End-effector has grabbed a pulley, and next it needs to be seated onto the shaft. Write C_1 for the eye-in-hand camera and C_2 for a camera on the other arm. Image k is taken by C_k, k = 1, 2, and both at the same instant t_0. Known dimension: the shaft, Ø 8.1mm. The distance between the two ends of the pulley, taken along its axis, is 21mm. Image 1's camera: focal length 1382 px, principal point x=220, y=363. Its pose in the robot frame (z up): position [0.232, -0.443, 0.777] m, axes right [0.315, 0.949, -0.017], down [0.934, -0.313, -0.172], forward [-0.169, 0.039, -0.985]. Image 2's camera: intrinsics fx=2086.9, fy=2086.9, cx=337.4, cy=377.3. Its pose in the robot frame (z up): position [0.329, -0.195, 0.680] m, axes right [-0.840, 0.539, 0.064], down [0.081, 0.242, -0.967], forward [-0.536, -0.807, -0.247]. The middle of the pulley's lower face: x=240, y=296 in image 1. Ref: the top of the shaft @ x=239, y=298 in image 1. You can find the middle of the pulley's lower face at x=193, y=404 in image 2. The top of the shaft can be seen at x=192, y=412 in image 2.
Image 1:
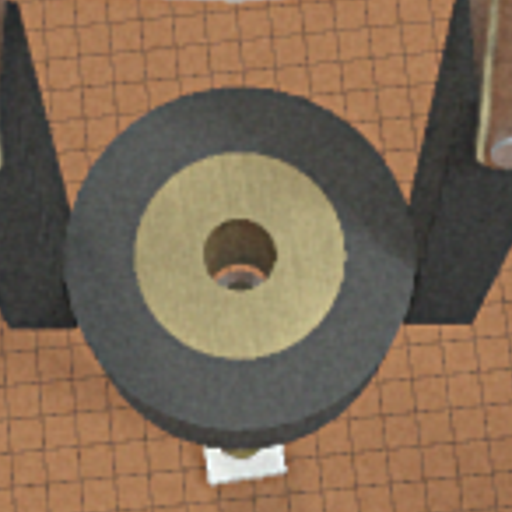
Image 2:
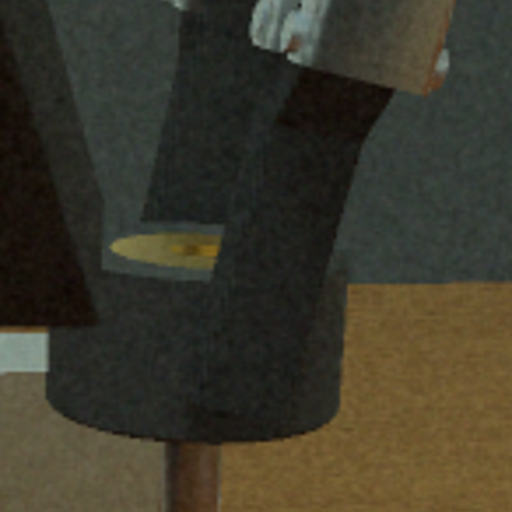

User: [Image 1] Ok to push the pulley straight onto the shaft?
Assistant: Yes. It's lined up and straight, so guide it straight on.
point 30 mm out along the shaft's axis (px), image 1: x=239, y=236
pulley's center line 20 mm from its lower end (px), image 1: x=239, y=256
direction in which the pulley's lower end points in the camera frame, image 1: [0.02, 0.17, 0.98]
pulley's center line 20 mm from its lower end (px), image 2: x=200, y=258
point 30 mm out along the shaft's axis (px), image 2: x=203, y=192
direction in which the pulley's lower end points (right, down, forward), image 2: [-0.06, 0.97, 0.25]
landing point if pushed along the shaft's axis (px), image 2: x=192, y=412
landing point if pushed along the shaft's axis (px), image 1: x=240, y=298
